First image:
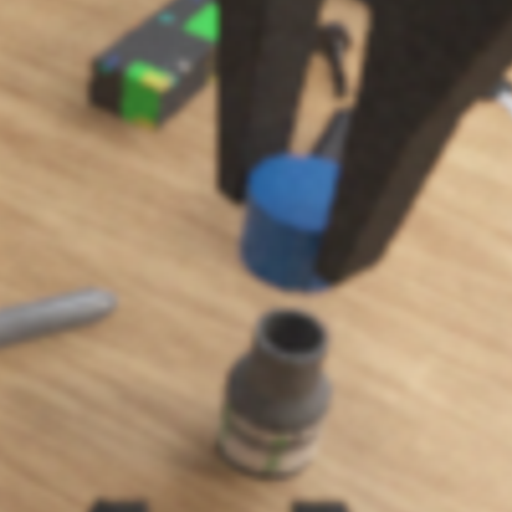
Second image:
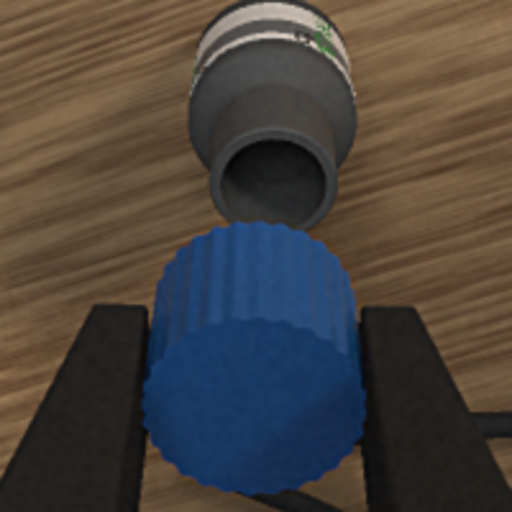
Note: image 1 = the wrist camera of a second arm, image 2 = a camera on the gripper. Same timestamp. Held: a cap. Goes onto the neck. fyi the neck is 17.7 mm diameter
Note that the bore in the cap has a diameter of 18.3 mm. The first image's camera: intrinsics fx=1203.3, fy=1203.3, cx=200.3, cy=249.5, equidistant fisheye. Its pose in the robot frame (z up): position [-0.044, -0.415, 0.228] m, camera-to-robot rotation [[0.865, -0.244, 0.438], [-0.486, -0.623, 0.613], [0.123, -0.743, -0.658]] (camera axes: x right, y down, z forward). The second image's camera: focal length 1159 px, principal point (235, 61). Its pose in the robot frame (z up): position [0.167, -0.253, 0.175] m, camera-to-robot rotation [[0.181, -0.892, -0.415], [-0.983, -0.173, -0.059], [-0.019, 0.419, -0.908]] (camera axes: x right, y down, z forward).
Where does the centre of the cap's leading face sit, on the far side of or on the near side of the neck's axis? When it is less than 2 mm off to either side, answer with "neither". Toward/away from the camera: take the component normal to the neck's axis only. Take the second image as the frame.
far side
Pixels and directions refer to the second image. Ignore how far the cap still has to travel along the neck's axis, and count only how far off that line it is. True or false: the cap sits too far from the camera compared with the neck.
True
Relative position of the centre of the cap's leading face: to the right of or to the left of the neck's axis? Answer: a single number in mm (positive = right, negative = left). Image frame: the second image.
-3
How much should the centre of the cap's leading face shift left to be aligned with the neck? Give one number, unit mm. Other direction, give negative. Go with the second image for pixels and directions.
-3
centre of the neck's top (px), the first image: (292, 332)
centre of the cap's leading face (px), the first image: (293, 256)
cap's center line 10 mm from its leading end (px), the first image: (301, 220)
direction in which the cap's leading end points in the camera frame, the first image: [-0.12, 0.74, 0.66]
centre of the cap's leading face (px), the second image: (254, 306)
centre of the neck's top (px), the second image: (273, 185)
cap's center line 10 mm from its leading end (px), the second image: (254, 360)
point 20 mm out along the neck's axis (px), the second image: (275, 271)
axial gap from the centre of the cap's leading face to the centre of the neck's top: 23 mm
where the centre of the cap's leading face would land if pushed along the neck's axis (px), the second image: (255, 205)
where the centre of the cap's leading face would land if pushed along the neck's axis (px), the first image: (275, 331)
